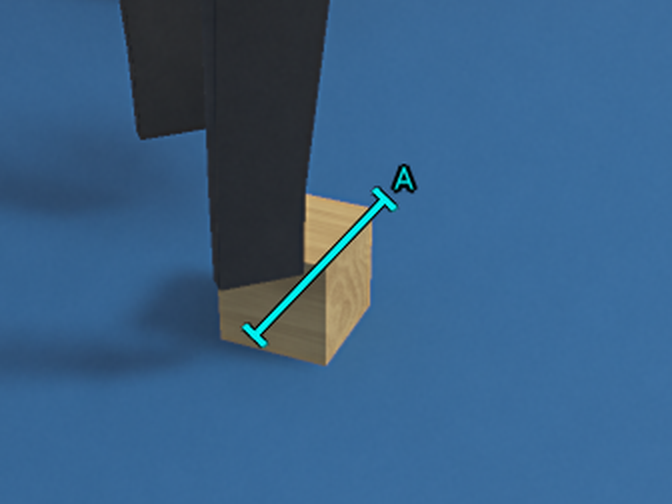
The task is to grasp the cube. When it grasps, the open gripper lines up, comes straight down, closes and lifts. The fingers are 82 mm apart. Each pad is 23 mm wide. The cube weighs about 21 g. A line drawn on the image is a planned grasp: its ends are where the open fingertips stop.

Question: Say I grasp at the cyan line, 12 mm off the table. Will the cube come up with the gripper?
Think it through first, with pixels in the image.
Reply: Open fingertips: (254, 335) and (384, 199)
Way in: clear.
The fingers overlap it by 21 mm from their tips.
Width at the pads: 32 mm
Once gripped, the pads press on it head-on.
Weight: about 21 g
Center of mass: (295, 274), 1 mm horizontally from the middle of where it's gripped
The pads can hold that.
Answer: Yes
